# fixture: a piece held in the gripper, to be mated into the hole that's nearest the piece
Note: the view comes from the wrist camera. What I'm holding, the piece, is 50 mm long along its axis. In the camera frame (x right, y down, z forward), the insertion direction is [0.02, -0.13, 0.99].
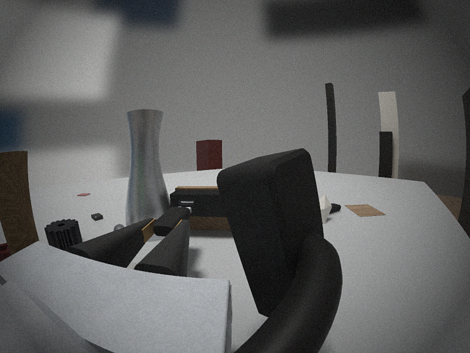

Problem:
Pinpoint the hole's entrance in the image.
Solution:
[186, 202]

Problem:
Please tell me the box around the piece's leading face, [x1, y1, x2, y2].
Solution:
[173, 206, 191, 212]

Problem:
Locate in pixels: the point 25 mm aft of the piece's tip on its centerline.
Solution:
[174, 218]

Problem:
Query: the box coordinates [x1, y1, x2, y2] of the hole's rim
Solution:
[178, 199, 194, 205]

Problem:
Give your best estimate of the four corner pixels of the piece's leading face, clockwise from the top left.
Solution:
[173, 206], [191, 207], [191, 212], [174, 212]

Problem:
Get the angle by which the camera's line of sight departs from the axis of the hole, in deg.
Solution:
22

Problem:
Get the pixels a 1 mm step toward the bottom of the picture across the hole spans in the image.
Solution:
0.9

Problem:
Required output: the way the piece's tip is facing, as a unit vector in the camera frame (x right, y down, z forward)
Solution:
[0.02, -0.13, 0.99]

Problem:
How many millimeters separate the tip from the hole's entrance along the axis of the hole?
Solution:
Hard to tell at this size: about 11 to 32 mm. A closer look would settle it.

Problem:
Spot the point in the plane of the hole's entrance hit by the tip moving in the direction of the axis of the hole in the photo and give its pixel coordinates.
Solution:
[189, 202]

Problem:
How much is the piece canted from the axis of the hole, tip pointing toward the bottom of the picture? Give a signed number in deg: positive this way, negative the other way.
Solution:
0
